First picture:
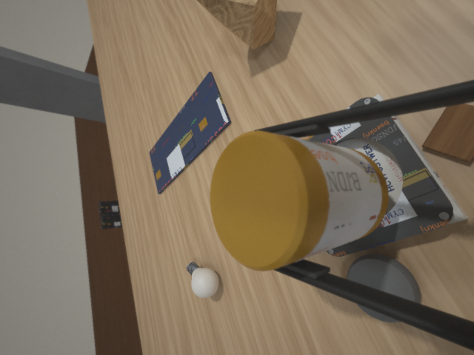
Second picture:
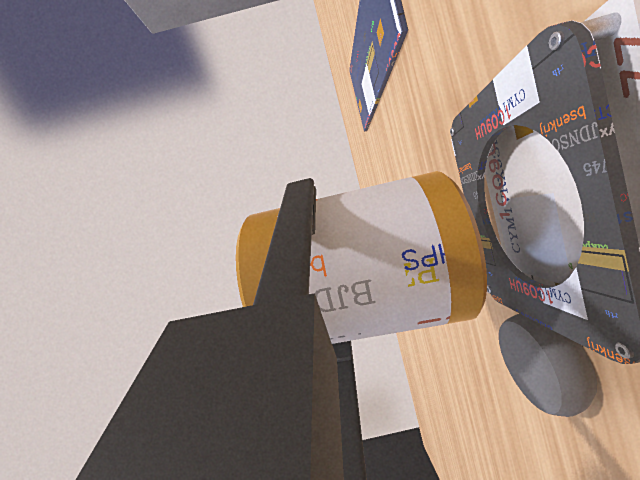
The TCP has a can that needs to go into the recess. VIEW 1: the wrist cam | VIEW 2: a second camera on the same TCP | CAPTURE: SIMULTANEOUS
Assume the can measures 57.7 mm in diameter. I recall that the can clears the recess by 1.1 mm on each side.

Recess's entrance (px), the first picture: (352, 180)
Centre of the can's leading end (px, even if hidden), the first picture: (338, 193)
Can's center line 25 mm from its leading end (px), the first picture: (315, 195)
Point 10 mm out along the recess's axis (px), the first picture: (345, 180)
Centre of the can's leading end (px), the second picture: (453, 243)
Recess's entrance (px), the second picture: (516, 208)
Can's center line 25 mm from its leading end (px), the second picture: (389, 256)
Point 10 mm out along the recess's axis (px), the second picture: (489, 215)
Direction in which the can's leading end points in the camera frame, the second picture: [0.97, -0.21, -0.12]
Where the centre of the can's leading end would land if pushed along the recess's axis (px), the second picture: (517, 228)
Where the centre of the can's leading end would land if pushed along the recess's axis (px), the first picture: (353, 192)

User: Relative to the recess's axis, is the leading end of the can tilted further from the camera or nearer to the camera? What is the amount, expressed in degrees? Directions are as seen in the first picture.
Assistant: Nearer, 2°

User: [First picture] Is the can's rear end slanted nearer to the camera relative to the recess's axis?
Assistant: No

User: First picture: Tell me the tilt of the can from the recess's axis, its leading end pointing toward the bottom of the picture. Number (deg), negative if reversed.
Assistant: 1
